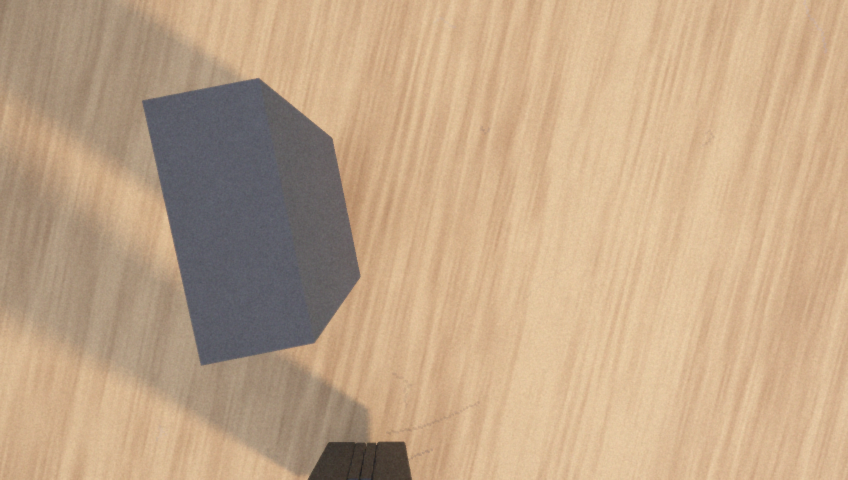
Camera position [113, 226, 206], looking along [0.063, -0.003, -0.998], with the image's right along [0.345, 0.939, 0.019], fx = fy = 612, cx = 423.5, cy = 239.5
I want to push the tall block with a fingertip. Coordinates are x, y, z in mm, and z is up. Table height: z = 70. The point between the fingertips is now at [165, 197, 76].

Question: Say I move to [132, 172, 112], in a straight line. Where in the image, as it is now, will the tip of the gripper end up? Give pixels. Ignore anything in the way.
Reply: [123, 438]

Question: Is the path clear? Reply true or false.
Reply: true

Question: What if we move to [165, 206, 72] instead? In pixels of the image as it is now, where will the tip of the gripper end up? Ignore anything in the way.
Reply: [408, 453]
